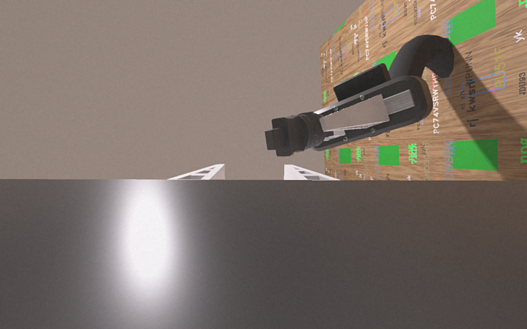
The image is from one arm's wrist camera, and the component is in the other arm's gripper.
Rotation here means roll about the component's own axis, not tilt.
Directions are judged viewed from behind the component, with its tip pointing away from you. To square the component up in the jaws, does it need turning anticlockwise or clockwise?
clockwise
